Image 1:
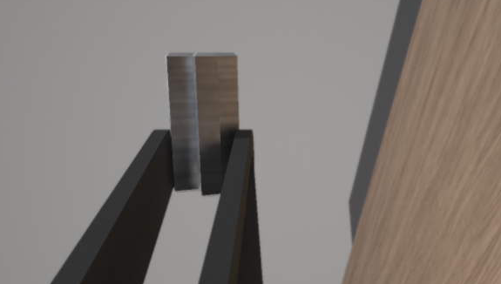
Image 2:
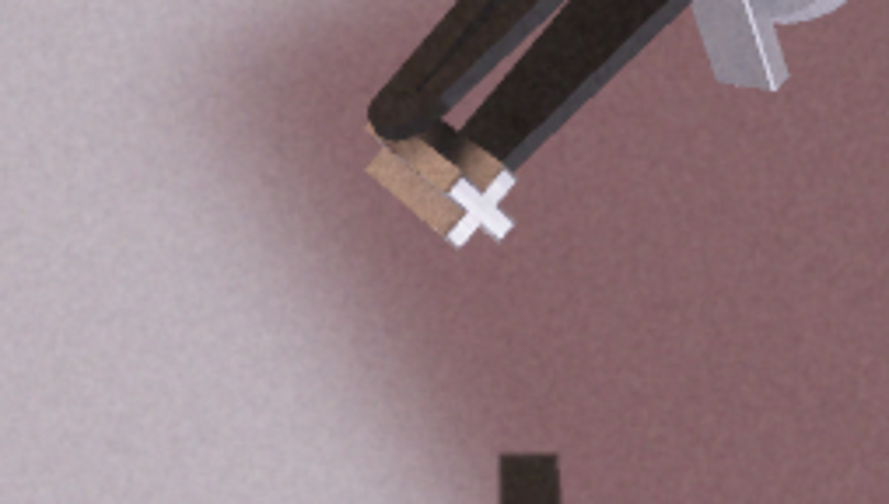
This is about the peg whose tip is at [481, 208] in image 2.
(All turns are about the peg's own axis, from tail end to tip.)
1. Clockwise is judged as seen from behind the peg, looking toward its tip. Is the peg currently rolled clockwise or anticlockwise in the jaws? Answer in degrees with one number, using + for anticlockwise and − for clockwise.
-18.4
